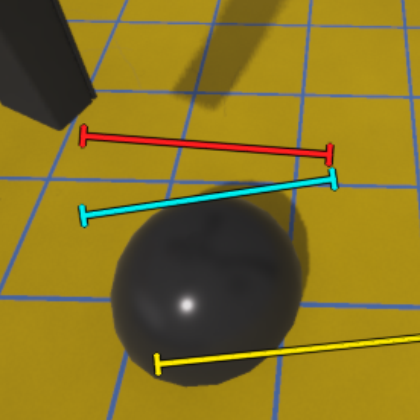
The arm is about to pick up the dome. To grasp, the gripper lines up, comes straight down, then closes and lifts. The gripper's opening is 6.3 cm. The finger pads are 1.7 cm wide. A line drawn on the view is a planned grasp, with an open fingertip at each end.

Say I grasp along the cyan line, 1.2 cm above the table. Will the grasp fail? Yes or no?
Yes
